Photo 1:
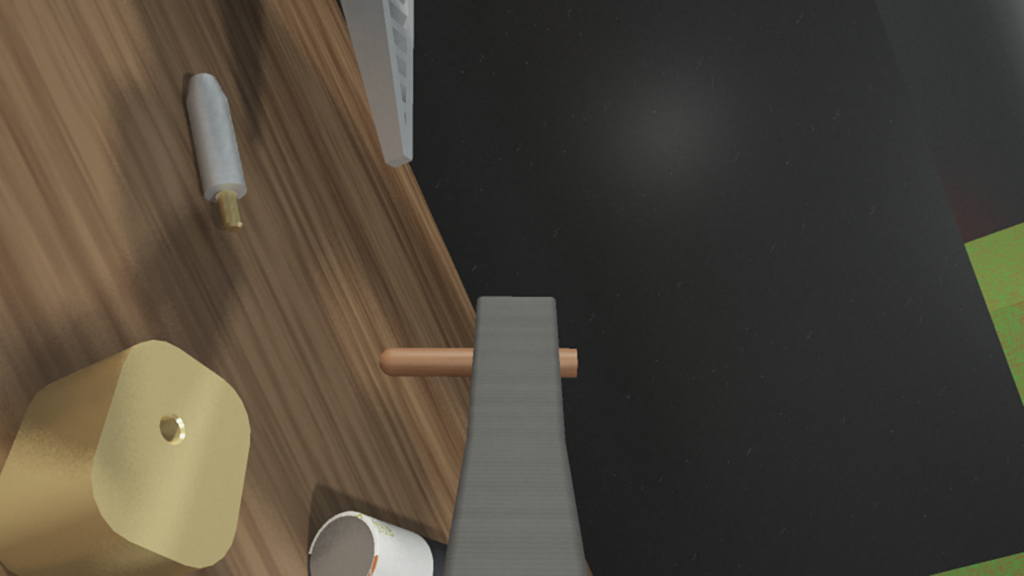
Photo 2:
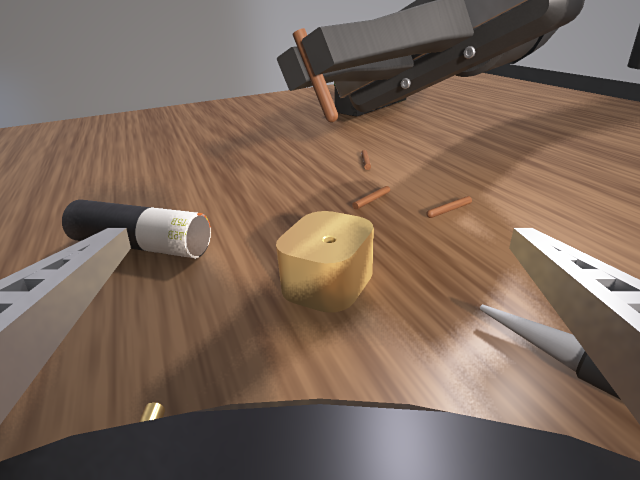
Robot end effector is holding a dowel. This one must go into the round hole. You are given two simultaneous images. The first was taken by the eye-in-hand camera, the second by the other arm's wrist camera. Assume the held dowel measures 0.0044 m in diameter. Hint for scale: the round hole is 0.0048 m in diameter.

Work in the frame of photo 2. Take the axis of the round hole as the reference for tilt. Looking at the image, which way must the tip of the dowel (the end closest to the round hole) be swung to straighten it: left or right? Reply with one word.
left
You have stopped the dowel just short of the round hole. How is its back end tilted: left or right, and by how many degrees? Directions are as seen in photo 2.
Left, 20.0°
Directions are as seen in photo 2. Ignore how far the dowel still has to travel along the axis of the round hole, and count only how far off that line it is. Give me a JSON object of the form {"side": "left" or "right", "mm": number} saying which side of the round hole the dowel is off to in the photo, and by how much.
{"side": "right", "mm": 3.1}
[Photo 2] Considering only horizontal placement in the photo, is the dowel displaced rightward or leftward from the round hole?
It's displaced rightward.
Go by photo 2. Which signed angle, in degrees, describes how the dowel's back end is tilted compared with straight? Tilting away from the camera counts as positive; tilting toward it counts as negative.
+18.0°
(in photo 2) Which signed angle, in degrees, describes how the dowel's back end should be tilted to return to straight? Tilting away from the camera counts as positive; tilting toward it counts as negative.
-18.0°
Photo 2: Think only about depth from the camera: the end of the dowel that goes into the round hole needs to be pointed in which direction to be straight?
Away from the camera
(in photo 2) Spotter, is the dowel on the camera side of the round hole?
No
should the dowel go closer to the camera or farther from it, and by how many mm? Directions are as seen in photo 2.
closer to the camera, 3.5 mm
